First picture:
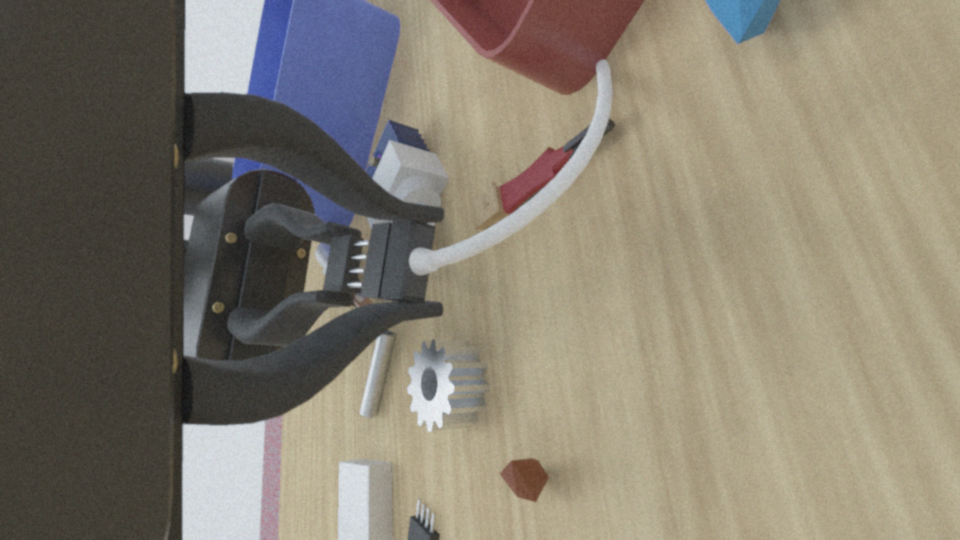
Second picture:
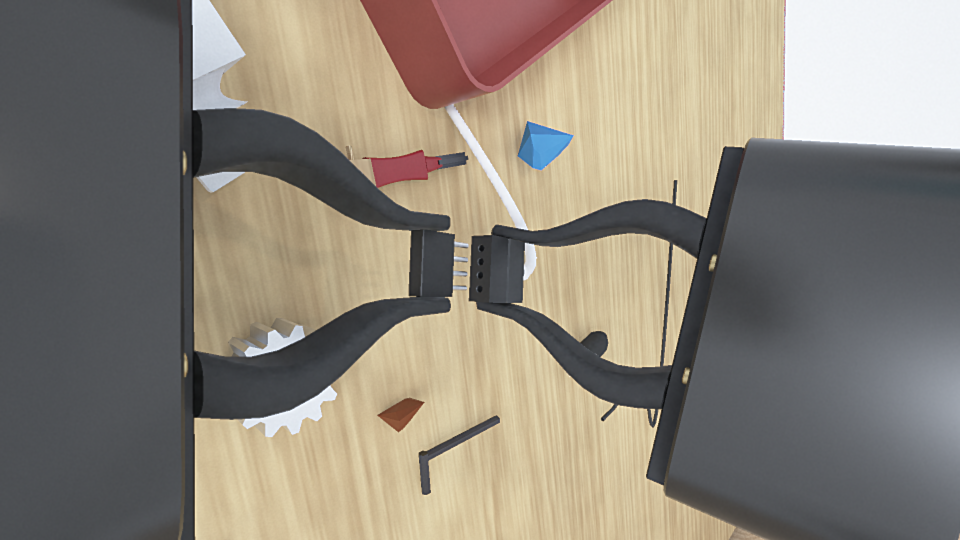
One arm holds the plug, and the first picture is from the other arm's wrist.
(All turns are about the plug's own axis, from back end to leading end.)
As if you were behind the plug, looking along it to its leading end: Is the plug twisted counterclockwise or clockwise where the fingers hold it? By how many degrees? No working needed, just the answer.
0 degrees
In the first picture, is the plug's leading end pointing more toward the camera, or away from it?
Toward
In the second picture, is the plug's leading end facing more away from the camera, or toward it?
Away
